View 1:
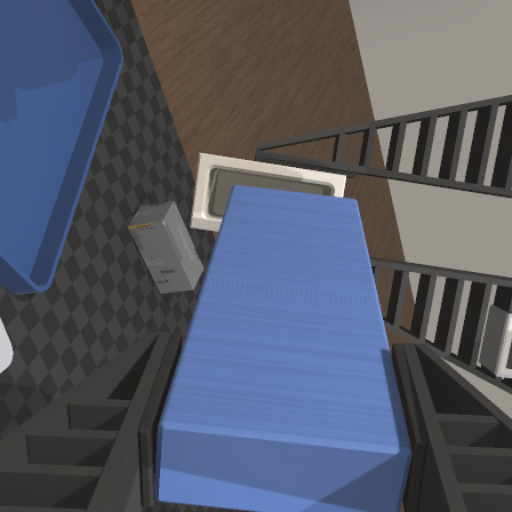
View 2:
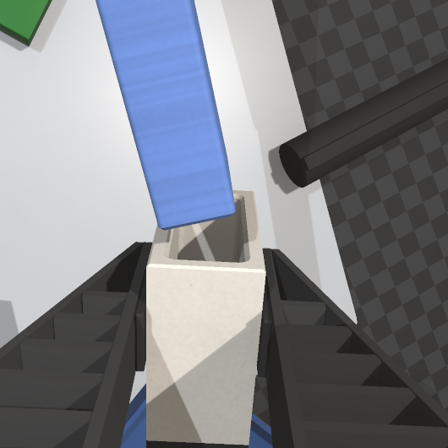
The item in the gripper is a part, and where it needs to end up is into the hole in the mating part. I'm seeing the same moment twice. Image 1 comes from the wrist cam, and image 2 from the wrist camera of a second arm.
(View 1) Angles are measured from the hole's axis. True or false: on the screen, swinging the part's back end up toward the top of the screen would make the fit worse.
False

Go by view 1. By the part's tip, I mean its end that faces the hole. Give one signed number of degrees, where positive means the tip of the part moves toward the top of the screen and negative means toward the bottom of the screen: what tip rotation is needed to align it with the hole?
-14.9

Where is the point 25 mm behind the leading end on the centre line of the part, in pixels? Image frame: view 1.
(290, 248)

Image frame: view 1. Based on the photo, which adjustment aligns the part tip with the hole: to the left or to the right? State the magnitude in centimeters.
0.6 cm left

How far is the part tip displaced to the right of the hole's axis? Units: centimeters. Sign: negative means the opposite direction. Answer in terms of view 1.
0.6

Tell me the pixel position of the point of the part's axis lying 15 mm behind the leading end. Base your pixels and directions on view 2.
(176, 101)

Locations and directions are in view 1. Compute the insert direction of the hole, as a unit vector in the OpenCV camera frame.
[-0.02, -0.18, 0.98]

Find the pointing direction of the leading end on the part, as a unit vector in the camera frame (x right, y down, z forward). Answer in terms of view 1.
[0.02, -0.43, 0.90]

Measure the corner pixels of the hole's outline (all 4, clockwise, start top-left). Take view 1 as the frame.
(210, 167), (332, 186), (324, 235), (203, 217)

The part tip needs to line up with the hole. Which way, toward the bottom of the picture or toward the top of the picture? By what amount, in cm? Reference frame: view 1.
0.3 cm up

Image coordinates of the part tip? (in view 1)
(292, 214)

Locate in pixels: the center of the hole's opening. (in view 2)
(208, 221)

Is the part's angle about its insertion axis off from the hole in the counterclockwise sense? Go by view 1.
Yes.

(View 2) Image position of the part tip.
(198, 191)

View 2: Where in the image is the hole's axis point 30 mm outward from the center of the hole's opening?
(217, 48)

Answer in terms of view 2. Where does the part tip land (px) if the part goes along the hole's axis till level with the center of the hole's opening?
(196, 235)

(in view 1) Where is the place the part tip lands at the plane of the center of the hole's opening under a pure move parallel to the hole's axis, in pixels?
(291, 213)

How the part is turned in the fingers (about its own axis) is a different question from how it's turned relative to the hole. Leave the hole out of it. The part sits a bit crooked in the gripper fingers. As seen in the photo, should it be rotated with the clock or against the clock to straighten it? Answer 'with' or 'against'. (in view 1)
against

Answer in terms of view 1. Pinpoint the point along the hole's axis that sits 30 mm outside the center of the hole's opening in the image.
(267, 203)

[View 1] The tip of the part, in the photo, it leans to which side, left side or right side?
right

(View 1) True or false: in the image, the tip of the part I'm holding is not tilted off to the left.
True

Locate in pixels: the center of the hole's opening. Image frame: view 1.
(267, 201)

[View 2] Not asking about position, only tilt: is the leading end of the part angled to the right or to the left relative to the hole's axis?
Right

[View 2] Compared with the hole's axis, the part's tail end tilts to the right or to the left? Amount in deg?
15.1° left
